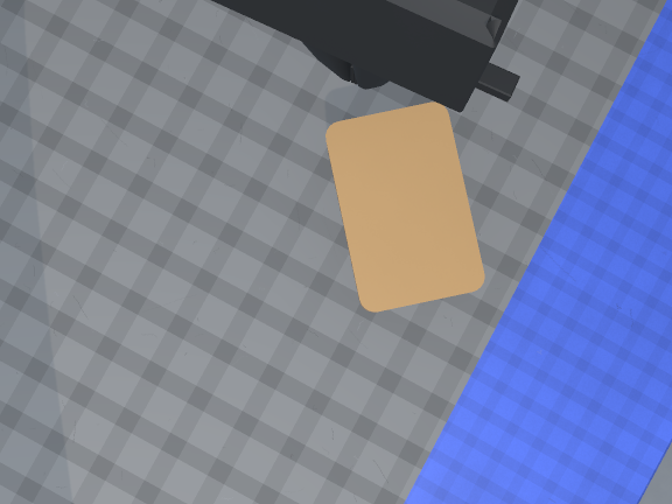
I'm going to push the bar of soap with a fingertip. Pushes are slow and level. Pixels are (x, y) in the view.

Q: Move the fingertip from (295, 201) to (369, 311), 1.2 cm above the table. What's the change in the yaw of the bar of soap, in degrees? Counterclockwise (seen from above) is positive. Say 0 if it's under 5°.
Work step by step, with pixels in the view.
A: In the view, it goes mostly down.
The center of mass is at (402, 210).
The push's line passes left of the center of mass.
Pushing down, left of the center of mass, turns it counterclockwise.
Answer: 13
